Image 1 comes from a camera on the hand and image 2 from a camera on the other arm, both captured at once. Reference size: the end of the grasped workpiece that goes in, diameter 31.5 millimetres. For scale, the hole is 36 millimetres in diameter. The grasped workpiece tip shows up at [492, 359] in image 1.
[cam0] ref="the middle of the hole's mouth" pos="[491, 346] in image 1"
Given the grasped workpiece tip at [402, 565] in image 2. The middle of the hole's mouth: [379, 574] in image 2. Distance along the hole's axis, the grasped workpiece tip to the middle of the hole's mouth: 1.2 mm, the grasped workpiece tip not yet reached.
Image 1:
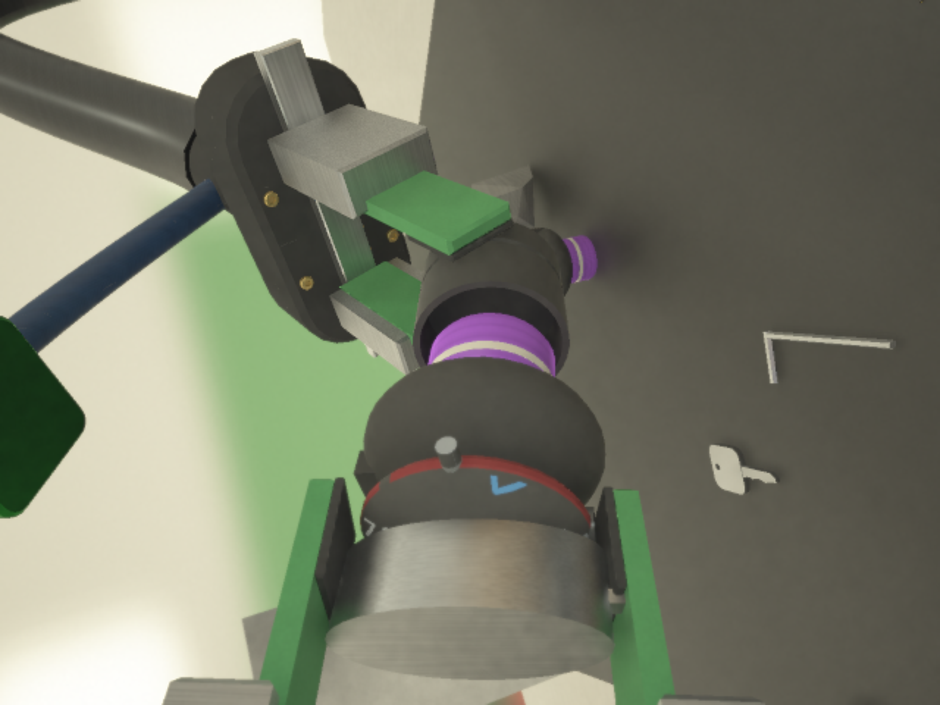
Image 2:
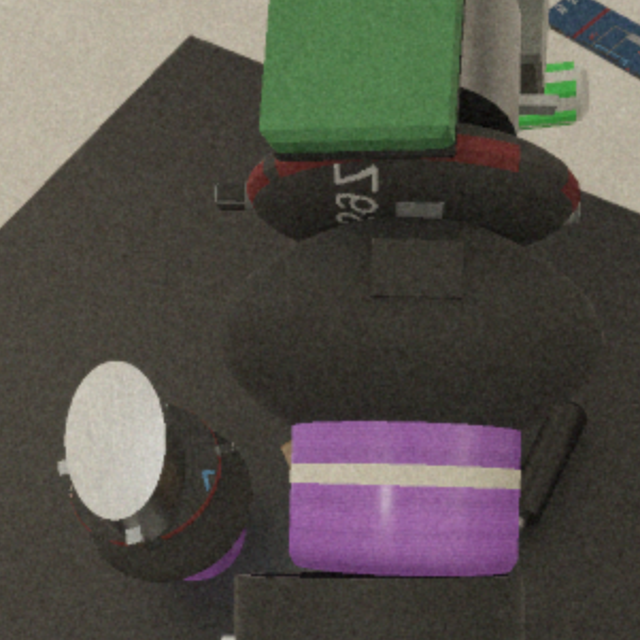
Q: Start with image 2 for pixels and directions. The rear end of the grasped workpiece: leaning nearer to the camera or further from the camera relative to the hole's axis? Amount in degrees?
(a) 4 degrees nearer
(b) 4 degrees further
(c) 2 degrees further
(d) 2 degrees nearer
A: a
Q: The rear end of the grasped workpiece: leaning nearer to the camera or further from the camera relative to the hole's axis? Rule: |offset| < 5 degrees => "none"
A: none
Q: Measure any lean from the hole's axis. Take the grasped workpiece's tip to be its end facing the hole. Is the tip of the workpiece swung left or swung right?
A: It's swung left.
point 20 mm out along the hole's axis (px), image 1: [490, 401]
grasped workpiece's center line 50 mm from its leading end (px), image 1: [476, 530]
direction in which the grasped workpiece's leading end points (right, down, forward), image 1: [0.08, -0.67, 0.74]
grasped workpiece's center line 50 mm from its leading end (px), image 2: [412, 206]
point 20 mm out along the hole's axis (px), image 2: [379, 431]
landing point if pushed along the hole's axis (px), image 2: [402, 574]
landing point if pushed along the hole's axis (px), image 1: [492, 356]
